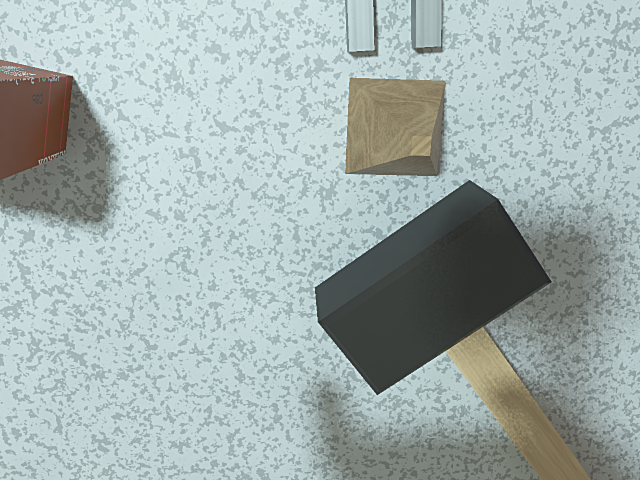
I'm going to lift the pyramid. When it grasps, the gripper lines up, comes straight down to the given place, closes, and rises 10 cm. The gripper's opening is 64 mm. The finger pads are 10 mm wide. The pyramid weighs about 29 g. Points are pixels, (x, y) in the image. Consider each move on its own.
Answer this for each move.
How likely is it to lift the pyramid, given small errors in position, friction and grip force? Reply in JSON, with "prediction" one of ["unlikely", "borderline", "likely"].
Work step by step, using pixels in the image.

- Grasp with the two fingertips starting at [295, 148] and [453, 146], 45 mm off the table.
Way in: clear.
The fingers overlap it by 16 mm from their tips.
Width at the pads: 17 mm
Once gripped, the pads press on it about 15° from head-on.
Weight: about 29 g
Center of mass: [401, 132], 3 mm horizontally from the middle of where it's gripped
The pads can hold that.
Answer: {"prediction": "likely"}

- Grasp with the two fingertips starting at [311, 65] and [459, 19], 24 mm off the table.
Way in: clear.
Between the pads: nothing. They close 15 mm to the side of it.
Answer: {"prediction": "unlikely"}

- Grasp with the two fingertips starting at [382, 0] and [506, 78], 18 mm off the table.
Way in: clear.
Between the pads: nothing. They close 15 mm to the side of it.
Answer: {"prediction": "unlikely"}

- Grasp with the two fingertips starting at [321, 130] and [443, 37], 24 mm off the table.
Way in: clear.
The fingers overlap it by 8 mm from their tips.
They only catch its edge, so the first finger pushes it aside.
Answer: {"prediction": "unlikely"}

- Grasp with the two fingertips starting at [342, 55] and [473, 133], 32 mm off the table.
Way in: clear.
The fingers overlap it by 16 mm from their tips.
They meet a corner or a slope.
That's too steep for friction to hold.
Answer: {"prediction": "unlikely"}

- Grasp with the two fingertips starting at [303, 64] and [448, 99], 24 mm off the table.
Way in: clear.
The fingers overlap it by 11 mm from their tips.
They only catch its edge, so the first finger pushes it aside.
Answer: {"prediction": "unlikely"}

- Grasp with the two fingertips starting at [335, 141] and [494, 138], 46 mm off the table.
Way in: clear.
The fingers overlap it by 14 mm from their tips.
Width at the pads: 15 mm
Once gripped, the pads press on it about 15° from head-on.
Weight: about 29 g
Center of mass: [401, 132], 0 mm horizontally from the middle of where it's gripped
The pads can hold that.
Answer: {"prediction": "likely"}

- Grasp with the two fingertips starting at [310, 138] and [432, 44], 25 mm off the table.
Way in: clear.
The fingers overlap it by 5 mm from their tips.
They meet a corner or a slope.
That's too steep for friction to hold.
Answer: {"prediction": "unlikely"}
